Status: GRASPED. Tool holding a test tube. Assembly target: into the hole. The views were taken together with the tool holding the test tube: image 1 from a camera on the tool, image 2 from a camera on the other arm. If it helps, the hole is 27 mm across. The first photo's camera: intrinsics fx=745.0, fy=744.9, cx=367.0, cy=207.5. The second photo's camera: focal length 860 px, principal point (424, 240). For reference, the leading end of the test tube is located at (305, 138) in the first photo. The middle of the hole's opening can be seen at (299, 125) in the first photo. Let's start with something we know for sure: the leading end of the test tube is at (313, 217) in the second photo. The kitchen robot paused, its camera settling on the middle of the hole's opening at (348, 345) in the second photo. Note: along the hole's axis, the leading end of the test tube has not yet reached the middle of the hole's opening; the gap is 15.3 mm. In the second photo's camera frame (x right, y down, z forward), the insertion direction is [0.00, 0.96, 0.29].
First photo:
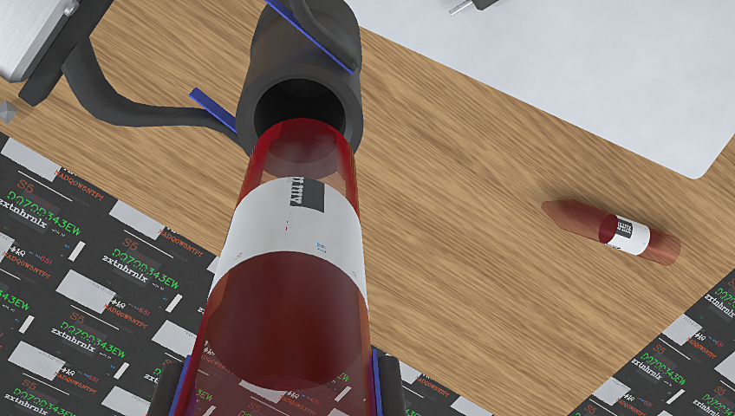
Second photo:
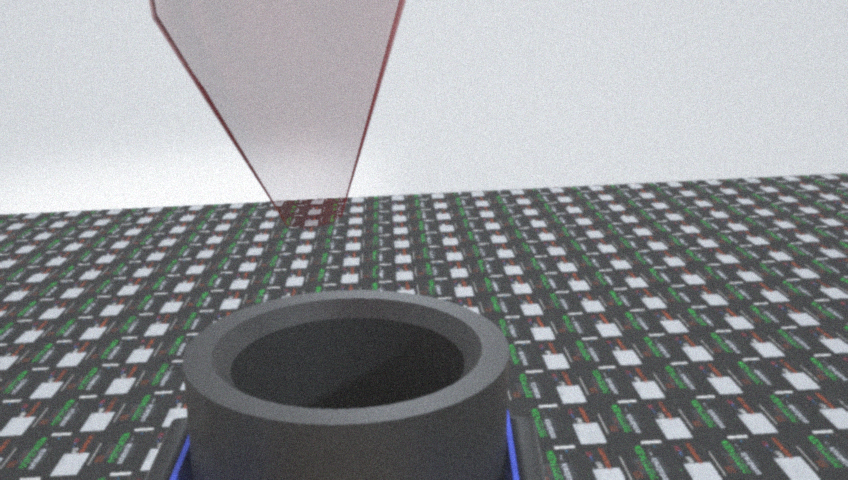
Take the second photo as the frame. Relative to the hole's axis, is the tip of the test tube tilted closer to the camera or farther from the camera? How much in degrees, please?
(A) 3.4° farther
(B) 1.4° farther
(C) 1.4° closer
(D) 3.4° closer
A

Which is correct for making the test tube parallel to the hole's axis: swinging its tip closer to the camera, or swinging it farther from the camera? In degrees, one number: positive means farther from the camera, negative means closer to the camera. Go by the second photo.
-3.4

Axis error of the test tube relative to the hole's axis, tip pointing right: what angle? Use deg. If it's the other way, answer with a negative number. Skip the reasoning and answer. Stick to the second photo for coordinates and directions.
5.5

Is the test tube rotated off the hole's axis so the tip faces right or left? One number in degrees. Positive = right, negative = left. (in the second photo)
5.5

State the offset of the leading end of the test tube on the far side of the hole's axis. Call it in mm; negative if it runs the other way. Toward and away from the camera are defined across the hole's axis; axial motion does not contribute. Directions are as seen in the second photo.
1

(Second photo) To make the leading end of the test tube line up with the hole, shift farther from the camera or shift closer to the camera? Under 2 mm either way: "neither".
neither
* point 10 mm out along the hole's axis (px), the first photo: (298, 139)
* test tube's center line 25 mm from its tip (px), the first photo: (302, 171)
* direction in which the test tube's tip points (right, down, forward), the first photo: [-0.04, -0.40, 0.92]
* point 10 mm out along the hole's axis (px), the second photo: (346, 263)
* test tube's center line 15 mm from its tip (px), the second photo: (294, 82)
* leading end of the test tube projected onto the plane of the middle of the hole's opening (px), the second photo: (318, 344)
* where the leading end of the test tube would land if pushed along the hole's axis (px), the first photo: (307, 116)
